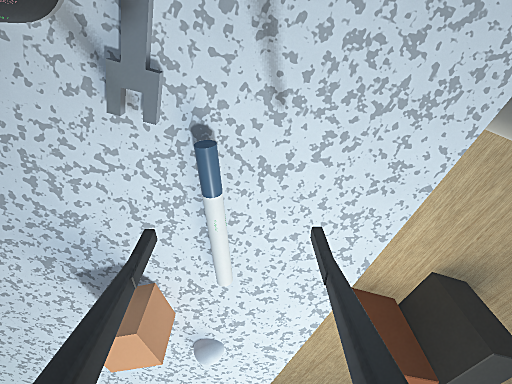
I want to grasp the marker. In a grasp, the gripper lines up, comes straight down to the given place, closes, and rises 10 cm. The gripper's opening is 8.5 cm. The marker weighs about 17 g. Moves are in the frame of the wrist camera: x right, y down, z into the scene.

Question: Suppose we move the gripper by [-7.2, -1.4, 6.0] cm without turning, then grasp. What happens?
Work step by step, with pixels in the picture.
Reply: Open fingertips: [92, 203] and [202, 202]
Their height above the table: 1.1 cm
Way in: a finger hits the marker at [208, 201].
Answer: A finger hits the marker on the way in.

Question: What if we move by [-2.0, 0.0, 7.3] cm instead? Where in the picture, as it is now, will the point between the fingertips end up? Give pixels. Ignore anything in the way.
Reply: [217, 219]

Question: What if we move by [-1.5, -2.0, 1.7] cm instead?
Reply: [211, 196]
